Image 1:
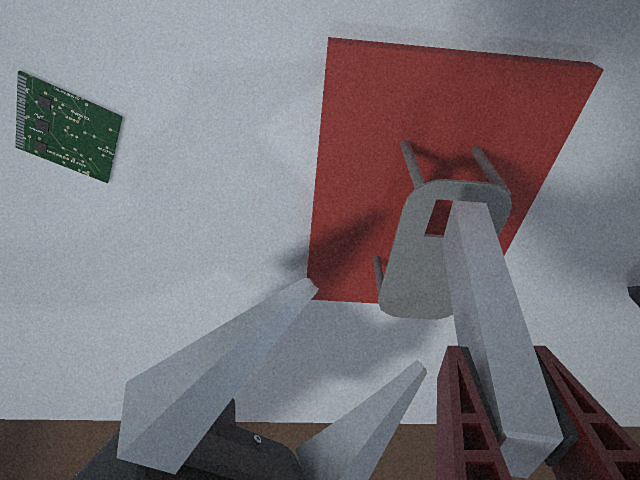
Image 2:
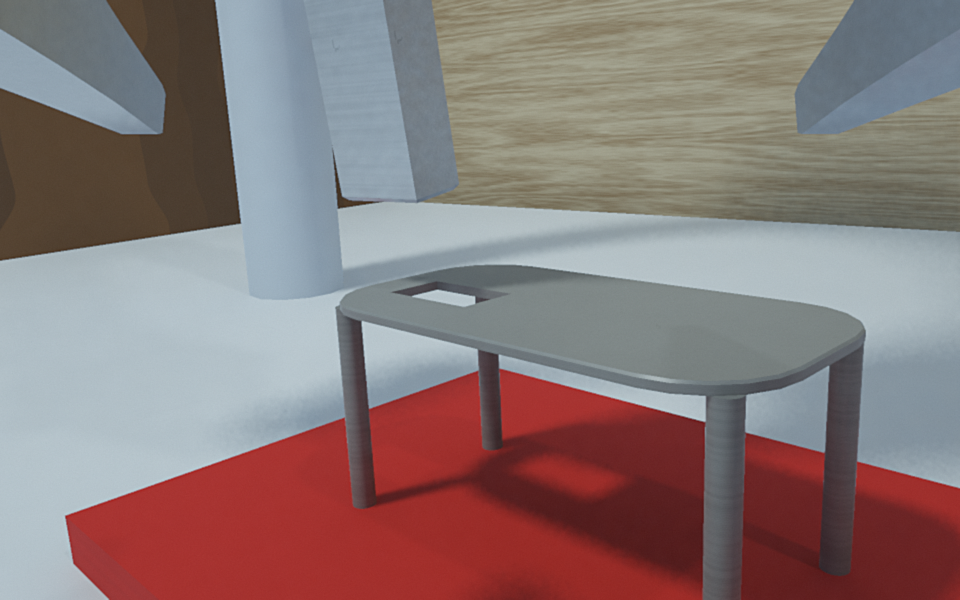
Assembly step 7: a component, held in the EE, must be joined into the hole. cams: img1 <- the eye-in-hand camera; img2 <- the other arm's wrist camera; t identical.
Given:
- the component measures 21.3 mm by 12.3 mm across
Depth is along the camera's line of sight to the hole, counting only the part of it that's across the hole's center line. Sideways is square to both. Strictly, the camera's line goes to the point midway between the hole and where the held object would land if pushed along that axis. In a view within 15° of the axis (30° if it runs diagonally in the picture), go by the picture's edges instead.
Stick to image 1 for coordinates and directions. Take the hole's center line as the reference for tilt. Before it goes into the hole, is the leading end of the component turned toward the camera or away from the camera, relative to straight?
away
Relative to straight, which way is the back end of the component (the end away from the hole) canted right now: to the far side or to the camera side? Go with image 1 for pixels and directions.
Camera side
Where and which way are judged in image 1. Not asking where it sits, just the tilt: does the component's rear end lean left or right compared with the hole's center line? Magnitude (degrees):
Left, 7°
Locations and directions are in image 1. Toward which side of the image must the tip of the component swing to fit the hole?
Left
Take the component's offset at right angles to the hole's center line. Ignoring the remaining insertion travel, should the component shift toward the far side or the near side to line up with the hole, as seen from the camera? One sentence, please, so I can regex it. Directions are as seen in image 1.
It should shift toward the far side.
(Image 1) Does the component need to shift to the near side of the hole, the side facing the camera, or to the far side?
far
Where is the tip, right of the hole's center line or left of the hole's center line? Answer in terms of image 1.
Right
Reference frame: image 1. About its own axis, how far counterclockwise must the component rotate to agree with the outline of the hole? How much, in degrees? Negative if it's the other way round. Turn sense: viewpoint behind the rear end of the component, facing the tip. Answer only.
-5
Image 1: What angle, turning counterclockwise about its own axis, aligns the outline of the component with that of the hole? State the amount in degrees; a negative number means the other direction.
-5
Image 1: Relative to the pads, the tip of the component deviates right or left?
Right
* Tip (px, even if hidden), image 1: (462, 222)
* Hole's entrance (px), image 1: (443, 219)
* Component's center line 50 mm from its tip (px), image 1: (485, 319)
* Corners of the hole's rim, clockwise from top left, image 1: (436, 199), (463, 201), (449, 238), (423, 236)
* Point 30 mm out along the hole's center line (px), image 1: (460, 264)
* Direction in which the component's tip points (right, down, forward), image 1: [0.14, -0.64, 0.76]
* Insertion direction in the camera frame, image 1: [0.00, -0.64, 0.76]
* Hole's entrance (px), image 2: (449, 293)
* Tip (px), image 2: (400, 195)
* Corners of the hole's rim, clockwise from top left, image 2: (390, 292), (436, 281), (511, 293), (464, 306)
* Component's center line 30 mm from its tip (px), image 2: (373, 41)
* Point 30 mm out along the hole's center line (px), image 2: (440, 137)
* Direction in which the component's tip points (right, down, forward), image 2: [0.14, 0.94, 0.32]
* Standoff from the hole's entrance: 19 mm
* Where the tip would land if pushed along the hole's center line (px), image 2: (406, 285)
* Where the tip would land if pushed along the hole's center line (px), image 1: (451, 196)
